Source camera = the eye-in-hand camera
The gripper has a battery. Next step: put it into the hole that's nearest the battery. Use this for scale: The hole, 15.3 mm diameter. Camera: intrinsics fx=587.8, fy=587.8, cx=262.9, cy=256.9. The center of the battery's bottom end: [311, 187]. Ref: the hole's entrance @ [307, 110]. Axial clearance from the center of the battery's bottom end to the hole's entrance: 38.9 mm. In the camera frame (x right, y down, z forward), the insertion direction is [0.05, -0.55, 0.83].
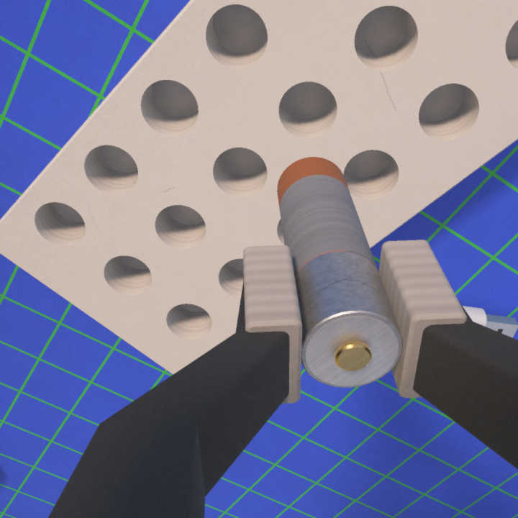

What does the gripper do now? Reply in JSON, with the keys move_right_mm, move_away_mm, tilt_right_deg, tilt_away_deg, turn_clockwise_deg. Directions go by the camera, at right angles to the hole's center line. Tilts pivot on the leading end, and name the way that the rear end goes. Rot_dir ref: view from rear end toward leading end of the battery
{"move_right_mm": 0.1, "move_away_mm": -2.8, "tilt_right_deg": -5, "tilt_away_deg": -1, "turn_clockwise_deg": 0}
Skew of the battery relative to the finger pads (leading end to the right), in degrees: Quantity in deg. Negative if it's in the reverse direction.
0
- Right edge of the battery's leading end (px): [345, 184]
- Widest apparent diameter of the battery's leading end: 69 px
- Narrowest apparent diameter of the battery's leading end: 60 px
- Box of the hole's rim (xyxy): [278, 81, 337, 138]
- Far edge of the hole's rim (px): [309, 138]
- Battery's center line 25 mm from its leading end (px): [327, 253]
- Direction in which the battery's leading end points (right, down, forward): [-0.05, -0.55, 0.83]
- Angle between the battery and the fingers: 0°
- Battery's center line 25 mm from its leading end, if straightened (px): [314, 253]
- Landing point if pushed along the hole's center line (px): [308, 120]
